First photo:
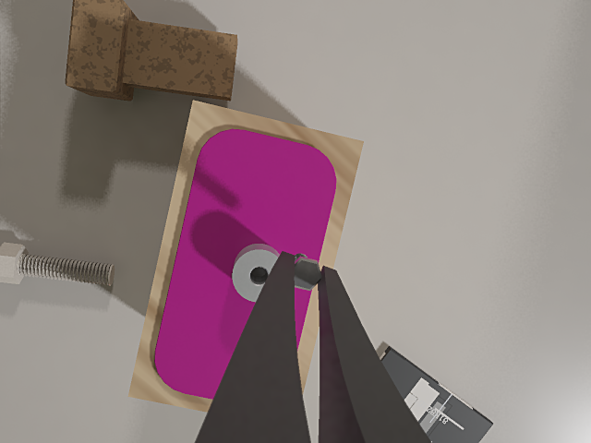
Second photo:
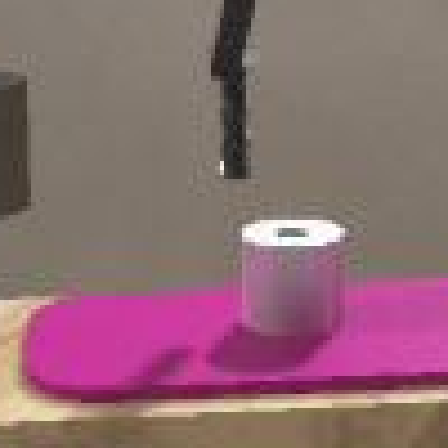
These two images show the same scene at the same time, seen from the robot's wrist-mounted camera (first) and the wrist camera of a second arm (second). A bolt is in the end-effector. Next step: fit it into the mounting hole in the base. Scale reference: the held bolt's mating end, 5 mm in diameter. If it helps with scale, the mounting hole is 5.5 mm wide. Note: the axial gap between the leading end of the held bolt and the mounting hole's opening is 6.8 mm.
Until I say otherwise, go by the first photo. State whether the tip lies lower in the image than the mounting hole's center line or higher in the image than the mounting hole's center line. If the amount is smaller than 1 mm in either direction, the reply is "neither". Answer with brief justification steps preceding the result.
Tip at (299, 261), mounting hole at (259, 276)
Gap along the axis ≈ 6.8 mm
Pushed straight in, it lands at (298, 257)
Its miss has a component of 17.7 px toward the top of the picture
Scale that way ≈ 3.25 px/mm
Offset = 17.7 / 3.25 = 5.4 mm
Answer: higher
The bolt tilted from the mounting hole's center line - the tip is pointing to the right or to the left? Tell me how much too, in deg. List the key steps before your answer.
Tip at (299, 261)
20 mm back along its center line: (305, 273)
If it were straight, that would be at (305, 273)
The difference has a component of 0.6 px to the left
At about 3.82 px/mm, that's 0.6 / 3.82 = 0.2 mm
Its back end leans asin(0.2 / 20) = 1° that way, so its tip points to the right
Answer: 1 degree right
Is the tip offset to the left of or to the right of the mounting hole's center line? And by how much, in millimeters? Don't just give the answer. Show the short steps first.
Tip at (299, 261), mounting hole at (259, 276)
Gap along the axis ≈ 6.8 mm
Pushed straight in, it lands at (298, 257)
Its miss has a component of 39.2 px to the right
Scale that way ≈ 3.29 px/mm
Offset = 39.2 / 3.29 = 11.9 mm
Answer: 11.9 mm right
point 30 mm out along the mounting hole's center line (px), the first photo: (260, 297)
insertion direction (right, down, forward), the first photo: [-0.07, -0.09, 0.99]
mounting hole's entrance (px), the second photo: (292, 232)
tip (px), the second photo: (235, 177)
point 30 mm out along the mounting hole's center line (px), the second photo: (289, 47)
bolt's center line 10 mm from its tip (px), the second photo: (234, 117)
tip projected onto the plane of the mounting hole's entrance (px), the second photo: (235, 217)
